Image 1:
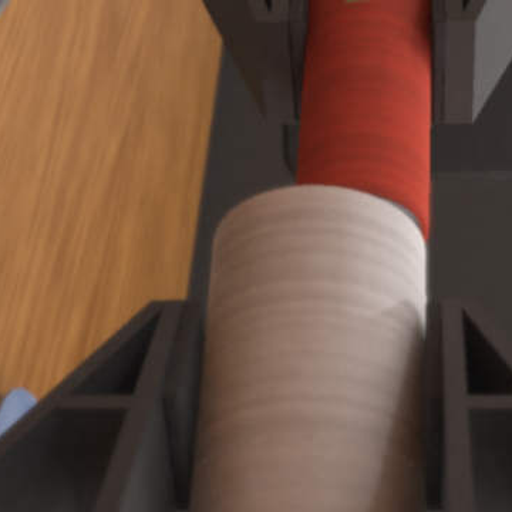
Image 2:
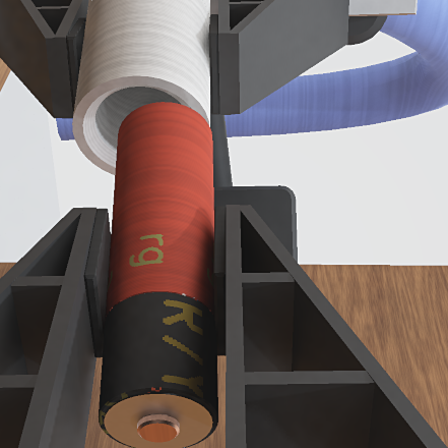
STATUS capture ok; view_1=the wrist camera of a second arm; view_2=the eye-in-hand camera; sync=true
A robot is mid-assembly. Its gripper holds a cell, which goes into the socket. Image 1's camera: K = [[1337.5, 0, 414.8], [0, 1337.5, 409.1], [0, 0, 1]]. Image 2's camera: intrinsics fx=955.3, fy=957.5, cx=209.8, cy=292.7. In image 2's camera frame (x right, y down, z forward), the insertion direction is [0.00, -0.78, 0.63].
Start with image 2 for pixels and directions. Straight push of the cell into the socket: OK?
Not yet. Move the cell 3.7 mm left and 2.9 mm away from the camera. Then slide it straight in.
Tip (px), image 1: x=360, y=233
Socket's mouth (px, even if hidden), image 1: x=319, y=252
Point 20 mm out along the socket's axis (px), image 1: x=326, y=102
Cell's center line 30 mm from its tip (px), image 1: x=369, y=23
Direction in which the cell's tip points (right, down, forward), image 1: [-0.01, 0.87, -0.49]
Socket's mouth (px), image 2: x=141, y=131
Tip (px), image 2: x=165, y=137
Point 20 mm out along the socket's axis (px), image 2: x=135, y=225
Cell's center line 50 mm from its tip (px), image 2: x=158, y=423
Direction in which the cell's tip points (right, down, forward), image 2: [-0.01, -0.78, 0.63]
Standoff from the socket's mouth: 4.2 mm
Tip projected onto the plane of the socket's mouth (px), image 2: x=166, y=118
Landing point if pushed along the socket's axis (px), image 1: x=359, y=265
